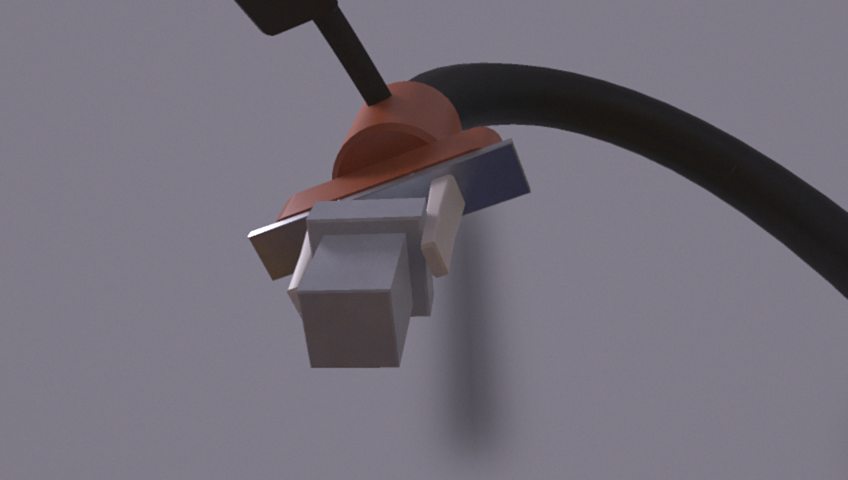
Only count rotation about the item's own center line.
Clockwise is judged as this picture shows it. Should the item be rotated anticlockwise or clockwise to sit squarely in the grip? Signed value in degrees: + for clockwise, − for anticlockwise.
-18
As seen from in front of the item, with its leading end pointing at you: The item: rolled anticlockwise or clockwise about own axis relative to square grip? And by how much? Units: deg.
18° clockwise
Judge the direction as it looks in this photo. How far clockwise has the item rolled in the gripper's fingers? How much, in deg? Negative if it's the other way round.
+18
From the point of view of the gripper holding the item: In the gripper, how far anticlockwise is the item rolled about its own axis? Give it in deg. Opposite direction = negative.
+18
